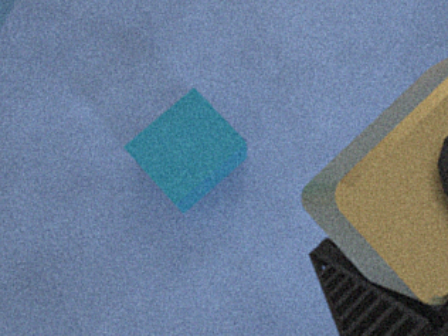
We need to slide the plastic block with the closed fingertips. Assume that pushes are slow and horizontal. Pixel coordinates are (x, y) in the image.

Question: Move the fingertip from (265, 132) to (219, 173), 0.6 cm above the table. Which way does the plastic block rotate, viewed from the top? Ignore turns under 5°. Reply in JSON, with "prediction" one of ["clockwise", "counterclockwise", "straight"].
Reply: {"prediction": "clockwise"}
